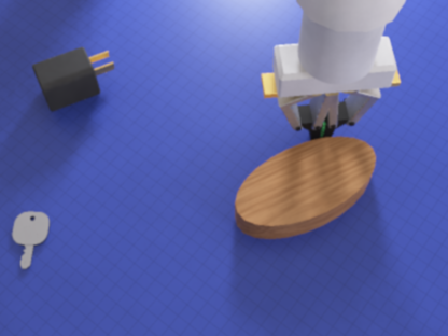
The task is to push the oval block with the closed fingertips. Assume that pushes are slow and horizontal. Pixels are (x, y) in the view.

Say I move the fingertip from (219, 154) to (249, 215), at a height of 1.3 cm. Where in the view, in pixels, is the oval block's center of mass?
(305, 187)

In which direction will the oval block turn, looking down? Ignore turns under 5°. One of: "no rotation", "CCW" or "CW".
CCW
